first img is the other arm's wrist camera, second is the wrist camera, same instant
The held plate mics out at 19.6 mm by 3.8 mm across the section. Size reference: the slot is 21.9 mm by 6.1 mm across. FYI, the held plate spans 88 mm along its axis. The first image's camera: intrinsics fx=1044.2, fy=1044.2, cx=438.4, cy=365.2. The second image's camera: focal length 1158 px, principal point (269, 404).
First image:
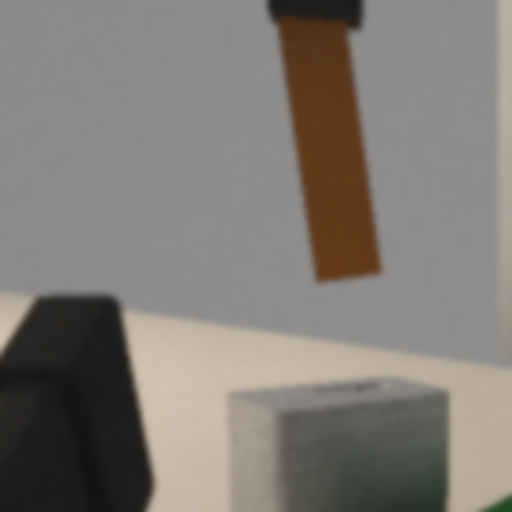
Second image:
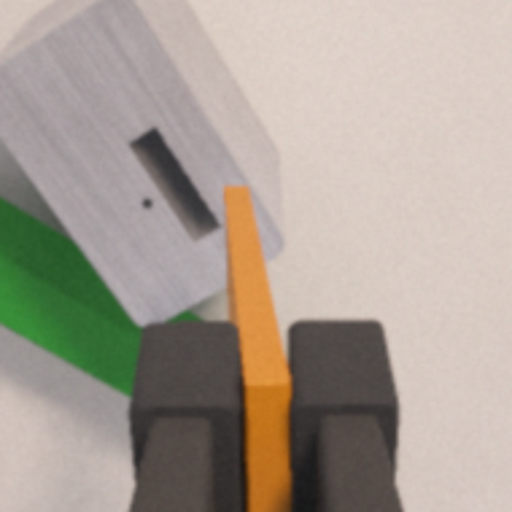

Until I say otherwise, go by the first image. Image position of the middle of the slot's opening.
(350, 387)

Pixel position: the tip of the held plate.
(349, 279)

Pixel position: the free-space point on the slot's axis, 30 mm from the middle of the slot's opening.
(349, 282)

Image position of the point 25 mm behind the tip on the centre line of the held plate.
(336, 193)

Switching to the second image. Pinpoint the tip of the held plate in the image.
(237, 247)

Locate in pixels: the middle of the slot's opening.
(175, 186)

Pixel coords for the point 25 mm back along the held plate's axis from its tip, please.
(243, 290)

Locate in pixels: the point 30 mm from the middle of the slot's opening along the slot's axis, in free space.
(164, 249)

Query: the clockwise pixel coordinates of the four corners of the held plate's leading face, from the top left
(223, 185), (248, 185), (250, 306), (227, 307)

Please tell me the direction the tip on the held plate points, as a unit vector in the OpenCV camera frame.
[-0.06, -0.36, 0.93]

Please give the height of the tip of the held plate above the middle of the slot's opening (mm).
30.0 mm

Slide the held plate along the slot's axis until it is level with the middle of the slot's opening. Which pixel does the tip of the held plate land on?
(239, 184)

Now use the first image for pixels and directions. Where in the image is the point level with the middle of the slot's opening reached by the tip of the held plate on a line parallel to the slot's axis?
(349, 380)

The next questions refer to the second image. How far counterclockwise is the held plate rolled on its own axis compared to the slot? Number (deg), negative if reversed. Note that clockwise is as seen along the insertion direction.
-30.3

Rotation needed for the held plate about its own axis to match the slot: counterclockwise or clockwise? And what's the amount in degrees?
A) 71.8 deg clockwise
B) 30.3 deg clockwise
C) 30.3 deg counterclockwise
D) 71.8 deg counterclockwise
C

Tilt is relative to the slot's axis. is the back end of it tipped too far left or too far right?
right

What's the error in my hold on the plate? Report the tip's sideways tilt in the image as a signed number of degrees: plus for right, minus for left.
-1.6°

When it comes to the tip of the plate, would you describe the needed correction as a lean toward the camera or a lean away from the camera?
Toward

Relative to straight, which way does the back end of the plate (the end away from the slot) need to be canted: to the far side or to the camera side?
Far side

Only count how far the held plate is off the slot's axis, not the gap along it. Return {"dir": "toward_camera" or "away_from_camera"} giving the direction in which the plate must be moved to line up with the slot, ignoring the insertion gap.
{"dir": "away_from_camera"}

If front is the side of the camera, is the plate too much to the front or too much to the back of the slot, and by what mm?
Too much to the front, 1.8 mm.

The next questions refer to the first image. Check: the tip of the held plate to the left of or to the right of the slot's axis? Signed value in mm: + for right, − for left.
-0.1

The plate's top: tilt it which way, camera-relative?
Toward the camera.
